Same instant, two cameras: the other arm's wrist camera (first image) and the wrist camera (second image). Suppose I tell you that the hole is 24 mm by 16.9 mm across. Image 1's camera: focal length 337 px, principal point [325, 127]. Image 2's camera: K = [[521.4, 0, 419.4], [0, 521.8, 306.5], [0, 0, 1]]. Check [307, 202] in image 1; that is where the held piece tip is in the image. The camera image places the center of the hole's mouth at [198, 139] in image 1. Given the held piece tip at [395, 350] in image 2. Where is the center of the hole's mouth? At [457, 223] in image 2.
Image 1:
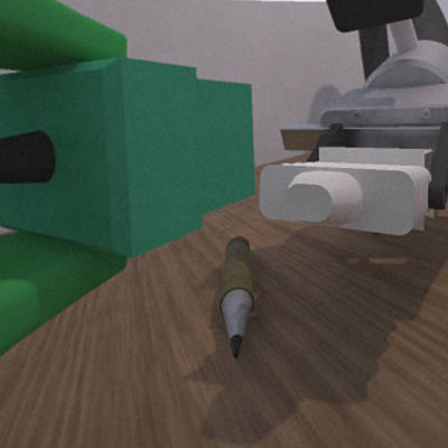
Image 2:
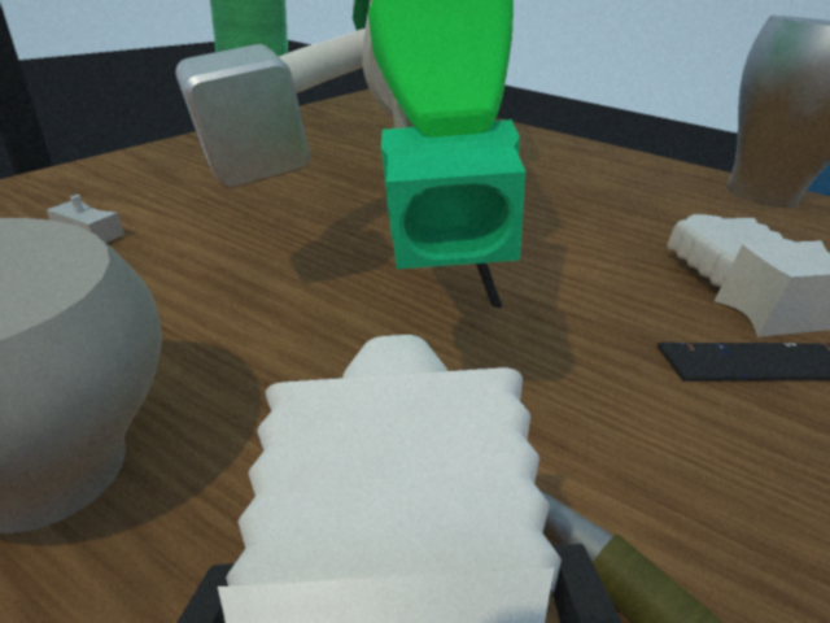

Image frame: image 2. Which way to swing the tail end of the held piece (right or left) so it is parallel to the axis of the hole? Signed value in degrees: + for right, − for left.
0
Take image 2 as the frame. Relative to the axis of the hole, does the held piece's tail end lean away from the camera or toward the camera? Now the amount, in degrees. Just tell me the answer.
Away, 7 degrees
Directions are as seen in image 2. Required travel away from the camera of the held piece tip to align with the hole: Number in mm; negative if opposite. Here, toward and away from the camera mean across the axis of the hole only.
-18
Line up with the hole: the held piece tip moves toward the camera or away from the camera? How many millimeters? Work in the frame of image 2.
Toward, 18 mm
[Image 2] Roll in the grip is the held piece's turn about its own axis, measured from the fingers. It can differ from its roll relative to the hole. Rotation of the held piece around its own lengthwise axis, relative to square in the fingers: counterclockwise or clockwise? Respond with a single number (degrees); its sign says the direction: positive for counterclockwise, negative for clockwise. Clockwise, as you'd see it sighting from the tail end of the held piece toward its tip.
0
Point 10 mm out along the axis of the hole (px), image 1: [229, 135]
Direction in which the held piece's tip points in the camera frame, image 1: [-0.42, -0.07, -0.90]
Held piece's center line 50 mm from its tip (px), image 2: [396, 609]
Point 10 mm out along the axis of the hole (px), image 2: [461, 246]
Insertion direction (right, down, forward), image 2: [-0.03, -0.62, 0.79]
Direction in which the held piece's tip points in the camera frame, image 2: [-0.03, -0.71, 0.70]
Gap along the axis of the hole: 21 mm
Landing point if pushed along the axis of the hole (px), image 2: [396, 292]
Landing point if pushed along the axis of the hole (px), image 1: [259, 228]
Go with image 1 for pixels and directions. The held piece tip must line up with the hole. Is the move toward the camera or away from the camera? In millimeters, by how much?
Away, 10 mm
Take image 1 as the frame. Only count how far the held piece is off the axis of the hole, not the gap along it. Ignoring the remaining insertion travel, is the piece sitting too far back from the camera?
No.
